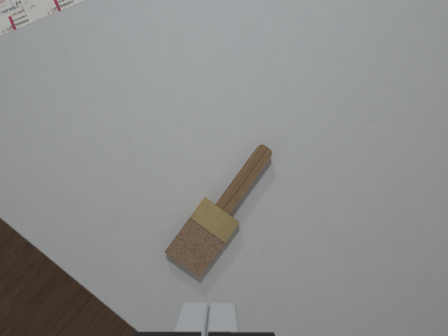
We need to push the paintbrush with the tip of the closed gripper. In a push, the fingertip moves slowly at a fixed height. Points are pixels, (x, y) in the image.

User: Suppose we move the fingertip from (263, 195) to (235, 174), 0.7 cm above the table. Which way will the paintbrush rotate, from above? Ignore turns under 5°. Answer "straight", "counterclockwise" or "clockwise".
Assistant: counterclockwise
